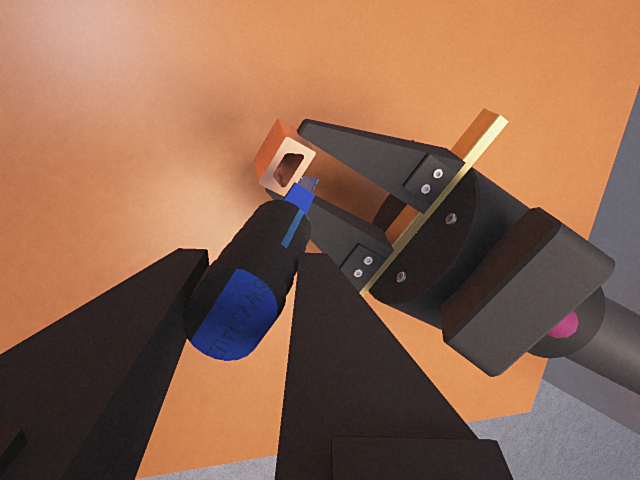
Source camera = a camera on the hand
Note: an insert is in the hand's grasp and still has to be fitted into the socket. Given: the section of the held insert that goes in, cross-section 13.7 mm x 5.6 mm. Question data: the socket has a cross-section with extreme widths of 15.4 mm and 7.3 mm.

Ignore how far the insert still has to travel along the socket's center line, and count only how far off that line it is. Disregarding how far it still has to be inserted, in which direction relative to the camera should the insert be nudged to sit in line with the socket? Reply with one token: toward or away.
toward
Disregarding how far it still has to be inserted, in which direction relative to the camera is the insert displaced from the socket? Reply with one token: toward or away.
away
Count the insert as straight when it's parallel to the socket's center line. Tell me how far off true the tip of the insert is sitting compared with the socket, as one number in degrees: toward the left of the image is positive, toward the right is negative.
-16°
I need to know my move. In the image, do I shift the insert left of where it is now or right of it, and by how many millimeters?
Left of it, 2.3 mm
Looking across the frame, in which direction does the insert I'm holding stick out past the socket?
To the right.
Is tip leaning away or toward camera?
away
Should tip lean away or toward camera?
toward
